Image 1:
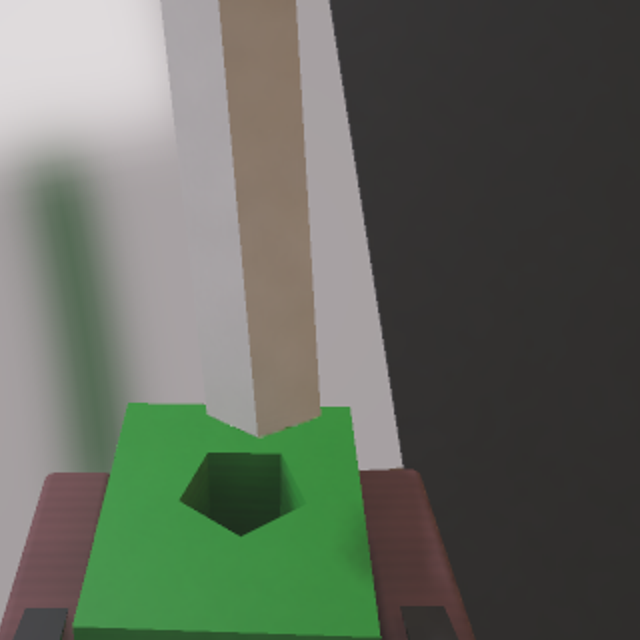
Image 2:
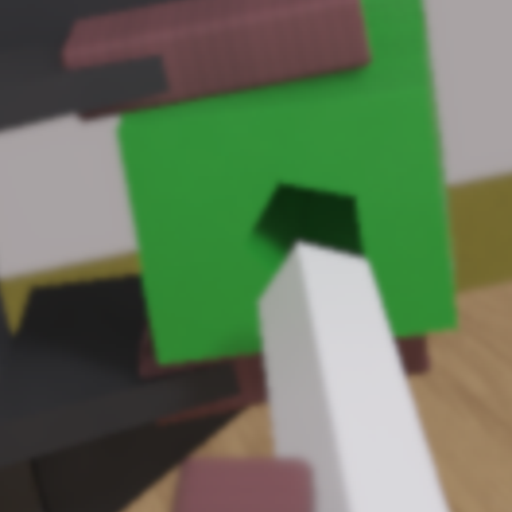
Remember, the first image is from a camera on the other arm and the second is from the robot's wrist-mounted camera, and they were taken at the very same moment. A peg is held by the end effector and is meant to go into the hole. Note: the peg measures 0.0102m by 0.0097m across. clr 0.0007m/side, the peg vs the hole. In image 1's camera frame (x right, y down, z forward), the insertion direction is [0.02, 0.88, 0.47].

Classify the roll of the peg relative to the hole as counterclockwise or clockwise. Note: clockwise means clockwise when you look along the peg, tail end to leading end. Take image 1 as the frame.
Clockwise
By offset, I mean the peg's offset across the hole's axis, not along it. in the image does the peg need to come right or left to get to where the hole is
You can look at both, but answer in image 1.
left
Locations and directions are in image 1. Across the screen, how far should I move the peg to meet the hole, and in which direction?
2 mm to the left
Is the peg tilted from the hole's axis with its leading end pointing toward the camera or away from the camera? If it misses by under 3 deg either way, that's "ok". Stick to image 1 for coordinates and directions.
Toward
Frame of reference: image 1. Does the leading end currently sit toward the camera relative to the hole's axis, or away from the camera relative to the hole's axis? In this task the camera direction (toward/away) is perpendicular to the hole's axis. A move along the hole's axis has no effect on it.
Away
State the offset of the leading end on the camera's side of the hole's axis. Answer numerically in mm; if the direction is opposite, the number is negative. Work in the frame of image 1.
-1
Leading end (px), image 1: [265, 411]
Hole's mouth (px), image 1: [243, 487]
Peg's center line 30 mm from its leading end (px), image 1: [237, 78]
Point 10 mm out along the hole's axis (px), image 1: [242, 402]
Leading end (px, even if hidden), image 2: [318, 295]
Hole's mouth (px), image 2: [307, 238]
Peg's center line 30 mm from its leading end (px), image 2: [349, 439]
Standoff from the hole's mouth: 8 mm
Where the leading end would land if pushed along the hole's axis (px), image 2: [322, 257]
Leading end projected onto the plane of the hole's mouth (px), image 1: [265, 480]
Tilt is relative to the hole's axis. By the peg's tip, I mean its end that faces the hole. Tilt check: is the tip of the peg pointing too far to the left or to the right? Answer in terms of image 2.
left
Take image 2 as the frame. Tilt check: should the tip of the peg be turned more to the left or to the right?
right
